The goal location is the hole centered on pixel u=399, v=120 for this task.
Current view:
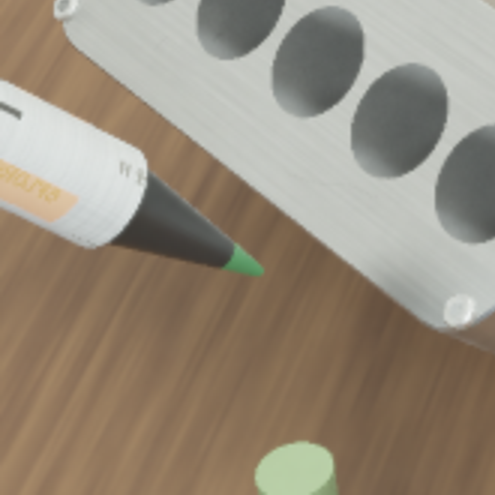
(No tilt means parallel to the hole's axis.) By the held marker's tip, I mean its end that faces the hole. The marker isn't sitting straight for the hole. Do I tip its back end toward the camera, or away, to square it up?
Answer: Toward

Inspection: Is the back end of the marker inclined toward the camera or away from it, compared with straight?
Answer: The back end is inclined 11° away from the camera.

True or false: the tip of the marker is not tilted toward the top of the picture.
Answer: True

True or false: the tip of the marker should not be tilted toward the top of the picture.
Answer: False

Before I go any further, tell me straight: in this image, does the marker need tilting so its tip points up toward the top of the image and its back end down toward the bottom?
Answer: Yes

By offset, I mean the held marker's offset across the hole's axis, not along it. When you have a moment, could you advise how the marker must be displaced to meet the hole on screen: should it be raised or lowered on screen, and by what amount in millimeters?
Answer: Raised, 32.0 mm

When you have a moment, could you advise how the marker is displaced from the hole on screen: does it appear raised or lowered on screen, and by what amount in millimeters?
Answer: Lowered, 32.0 mm

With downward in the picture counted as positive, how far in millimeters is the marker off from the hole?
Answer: +32.0 mm

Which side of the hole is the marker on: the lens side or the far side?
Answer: the far side
